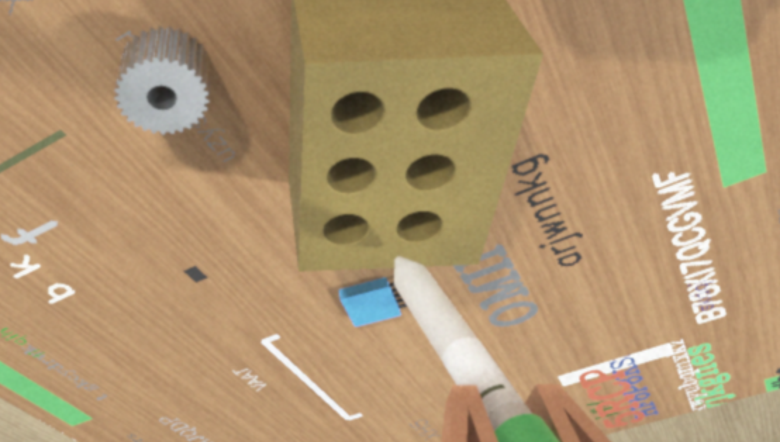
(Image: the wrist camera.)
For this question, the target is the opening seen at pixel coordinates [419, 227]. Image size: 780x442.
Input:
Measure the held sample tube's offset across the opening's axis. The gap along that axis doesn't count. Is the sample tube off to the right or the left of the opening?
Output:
It's off to the left.
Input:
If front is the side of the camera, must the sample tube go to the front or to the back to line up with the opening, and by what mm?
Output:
To the front, 5.3 mm.
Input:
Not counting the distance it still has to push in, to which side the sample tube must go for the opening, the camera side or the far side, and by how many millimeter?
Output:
To the camera side, 5.3 mm.
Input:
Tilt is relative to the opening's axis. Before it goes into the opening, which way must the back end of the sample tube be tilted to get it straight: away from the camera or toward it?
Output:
The back end must be tilted 11.7° away from the camera.
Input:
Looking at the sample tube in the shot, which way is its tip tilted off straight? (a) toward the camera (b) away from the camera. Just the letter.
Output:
b
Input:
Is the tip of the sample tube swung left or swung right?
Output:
It's swung left.
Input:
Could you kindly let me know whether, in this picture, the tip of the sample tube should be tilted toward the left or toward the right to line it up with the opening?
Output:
The tip should be tilted toward the right.
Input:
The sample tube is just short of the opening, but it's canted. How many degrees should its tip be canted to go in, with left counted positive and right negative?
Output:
-13.2°
